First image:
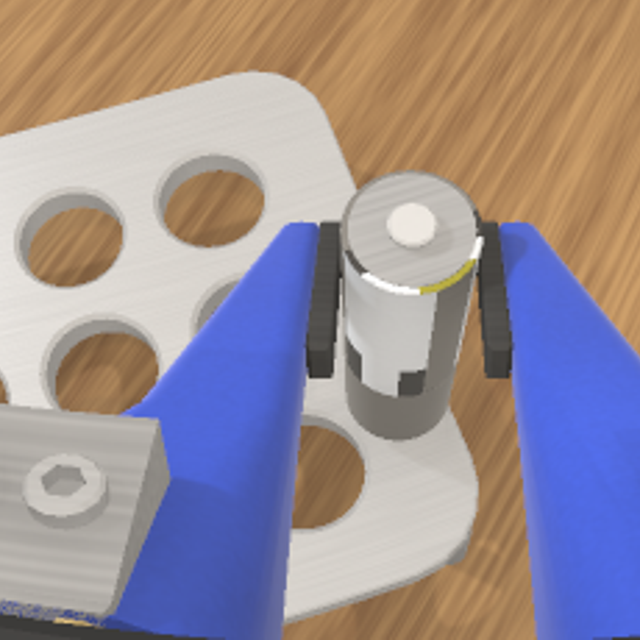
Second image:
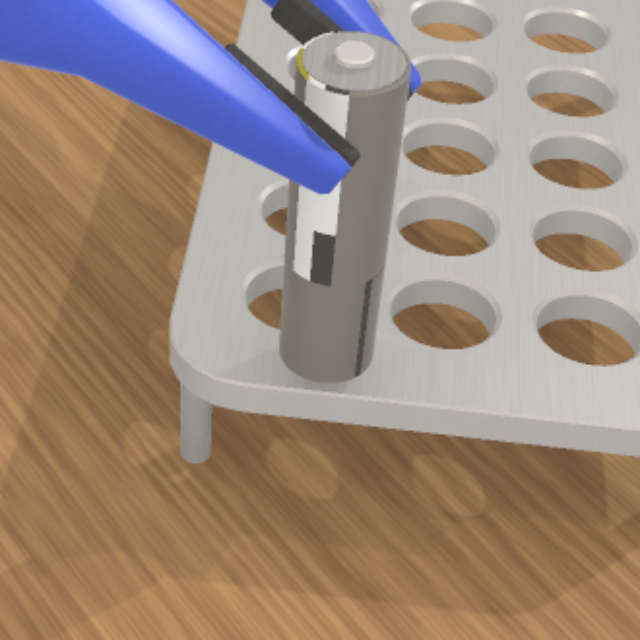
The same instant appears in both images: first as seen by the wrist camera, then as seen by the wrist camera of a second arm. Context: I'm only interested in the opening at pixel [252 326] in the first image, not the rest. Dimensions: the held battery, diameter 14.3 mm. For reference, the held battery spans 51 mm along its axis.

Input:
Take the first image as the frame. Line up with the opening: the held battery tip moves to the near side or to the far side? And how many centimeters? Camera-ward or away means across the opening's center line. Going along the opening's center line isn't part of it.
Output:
Far side, 1.53 cm

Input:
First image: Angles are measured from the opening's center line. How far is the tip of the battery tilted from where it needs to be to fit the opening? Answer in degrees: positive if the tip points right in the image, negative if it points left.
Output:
-2.1°

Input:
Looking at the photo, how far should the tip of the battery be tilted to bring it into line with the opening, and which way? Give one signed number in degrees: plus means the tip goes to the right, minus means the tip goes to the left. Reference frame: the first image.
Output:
2.1°
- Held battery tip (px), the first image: (397, 393)
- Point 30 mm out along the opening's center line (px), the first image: (223, 232)
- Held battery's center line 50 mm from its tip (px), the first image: (412, 228)
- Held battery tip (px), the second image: (326, 351)
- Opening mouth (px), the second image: (444, 310)
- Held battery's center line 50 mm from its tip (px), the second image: (354, 59)
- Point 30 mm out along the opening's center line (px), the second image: (474, 150)
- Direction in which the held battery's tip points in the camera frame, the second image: [-0.03, 0.66, 0.75]
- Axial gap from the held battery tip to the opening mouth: 0.26 cm
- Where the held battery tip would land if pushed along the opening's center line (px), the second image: (324, 364)
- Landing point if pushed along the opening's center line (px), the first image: (397, 399)

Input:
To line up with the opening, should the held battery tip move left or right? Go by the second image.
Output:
Right

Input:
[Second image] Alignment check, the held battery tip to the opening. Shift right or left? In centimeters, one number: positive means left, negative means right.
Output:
-1.71

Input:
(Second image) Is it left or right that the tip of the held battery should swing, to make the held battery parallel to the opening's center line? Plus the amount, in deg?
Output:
Left, 0.6°
